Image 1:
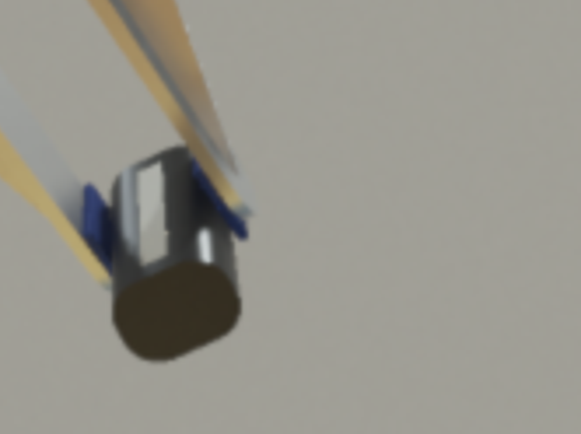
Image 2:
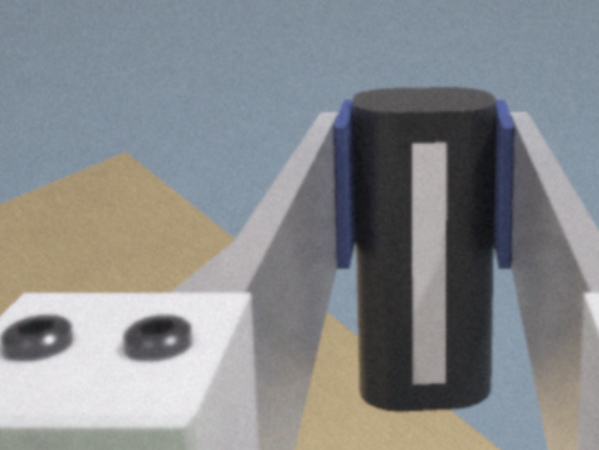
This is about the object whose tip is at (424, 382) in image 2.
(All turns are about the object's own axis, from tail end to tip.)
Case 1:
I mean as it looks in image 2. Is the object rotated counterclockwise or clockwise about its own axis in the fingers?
counterclockwise

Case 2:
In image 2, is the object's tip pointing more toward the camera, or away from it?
away

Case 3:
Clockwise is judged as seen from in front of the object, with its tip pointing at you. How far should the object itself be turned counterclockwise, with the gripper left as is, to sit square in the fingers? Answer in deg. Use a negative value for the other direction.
5

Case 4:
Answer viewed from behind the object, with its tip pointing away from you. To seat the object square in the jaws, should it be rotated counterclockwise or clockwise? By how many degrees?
clockwise, 5°

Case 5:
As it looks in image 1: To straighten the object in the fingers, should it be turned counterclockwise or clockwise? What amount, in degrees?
counterclockwise, 5°
